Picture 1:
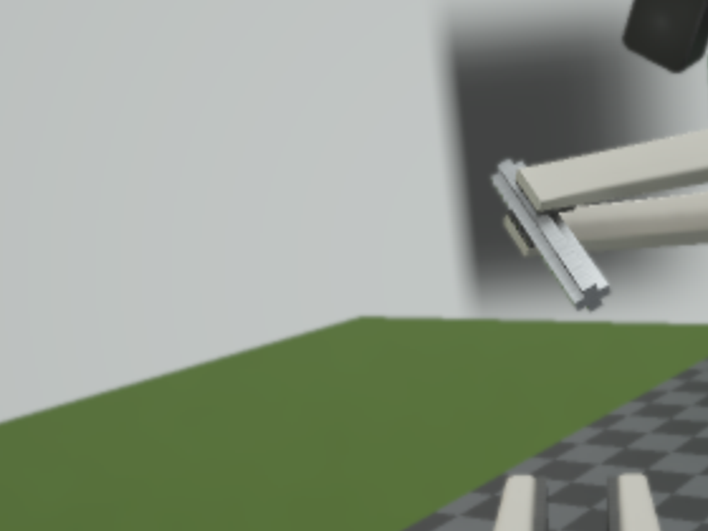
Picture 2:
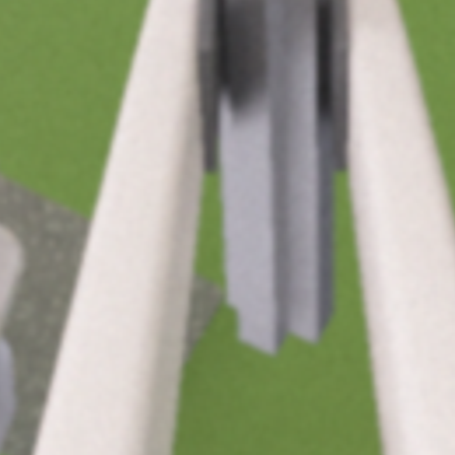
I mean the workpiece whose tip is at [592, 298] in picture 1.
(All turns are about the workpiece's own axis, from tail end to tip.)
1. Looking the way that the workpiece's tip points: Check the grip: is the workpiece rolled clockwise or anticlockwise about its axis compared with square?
Clockwise
